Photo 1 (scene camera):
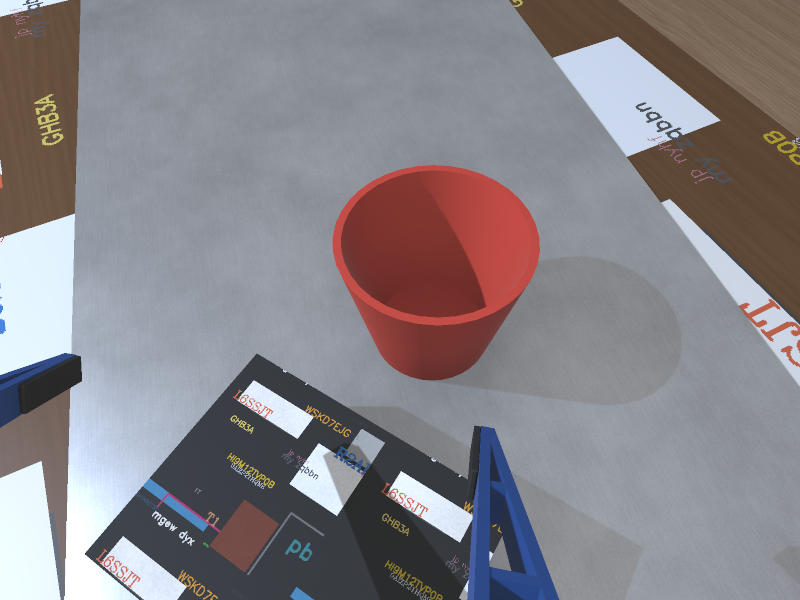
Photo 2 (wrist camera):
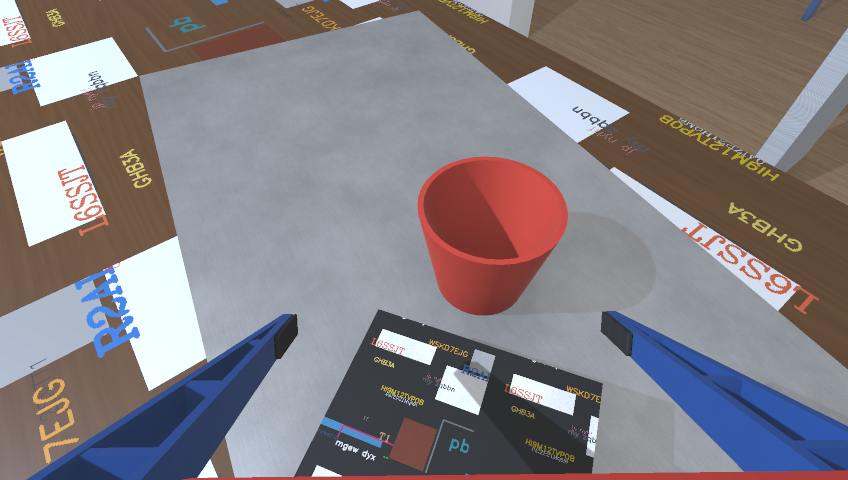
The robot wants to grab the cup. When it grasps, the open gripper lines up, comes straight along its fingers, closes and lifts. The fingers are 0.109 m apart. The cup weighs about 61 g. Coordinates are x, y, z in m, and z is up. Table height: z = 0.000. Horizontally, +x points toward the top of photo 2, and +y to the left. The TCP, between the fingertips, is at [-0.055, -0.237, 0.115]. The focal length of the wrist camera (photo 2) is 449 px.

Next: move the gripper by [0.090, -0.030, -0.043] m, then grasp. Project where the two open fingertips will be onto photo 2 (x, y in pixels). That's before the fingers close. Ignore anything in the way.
[396, 220] and [591, 218]

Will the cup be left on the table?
No

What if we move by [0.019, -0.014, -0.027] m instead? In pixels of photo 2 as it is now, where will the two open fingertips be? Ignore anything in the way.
[352, 315] and [604, 312]

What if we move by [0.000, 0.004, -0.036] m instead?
[306, 366] and [565, 363]

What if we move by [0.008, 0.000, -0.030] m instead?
[316, 341] and [574, 339]

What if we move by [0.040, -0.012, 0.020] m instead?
[337, 204] and [623, 202]

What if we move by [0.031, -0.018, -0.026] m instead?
[363, 291] and [606, 289]

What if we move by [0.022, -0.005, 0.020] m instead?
[310, 241] and [617, 238]

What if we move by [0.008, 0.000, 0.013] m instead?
[294, 284] and [605, 282]

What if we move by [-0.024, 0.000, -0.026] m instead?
[301, 417] and [596, 414]
